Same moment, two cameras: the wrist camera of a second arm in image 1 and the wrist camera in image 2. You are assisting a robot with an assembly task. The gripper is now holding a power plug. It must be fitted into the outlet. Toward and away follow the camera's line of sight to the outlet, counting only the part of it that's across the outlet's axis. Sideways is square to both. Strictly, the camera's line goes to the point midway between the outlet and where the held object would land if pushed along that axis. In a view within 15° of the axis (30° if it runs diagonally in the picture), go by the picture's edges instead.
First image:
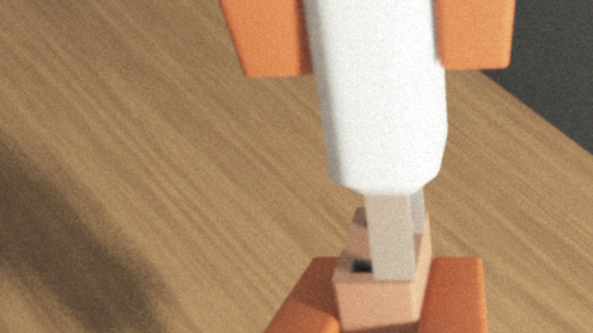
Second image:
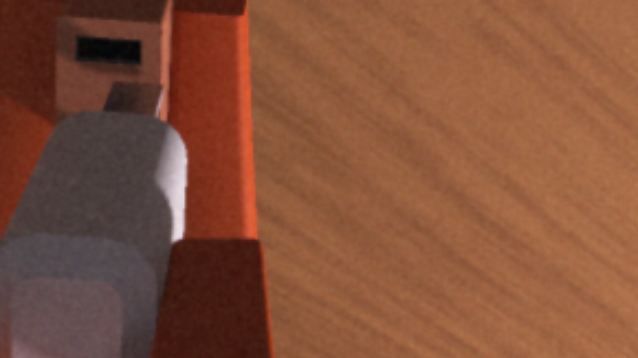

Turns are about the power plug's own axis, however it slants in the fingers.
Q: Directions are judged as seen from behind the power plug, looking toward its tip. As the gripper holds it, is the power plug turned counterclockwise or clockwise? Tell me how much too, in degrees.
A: Clockwise, 4.8 deg
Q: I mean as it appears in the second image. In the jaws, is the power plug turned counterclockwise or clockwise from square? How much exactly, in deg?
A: Clockwise, 4.8 deg
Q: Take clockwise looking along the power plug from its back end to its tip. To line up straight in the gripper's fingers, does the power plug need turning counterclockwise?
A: Yes
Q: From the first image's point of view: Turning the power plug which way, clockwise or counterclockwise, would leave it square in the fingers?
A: Counterclockwise
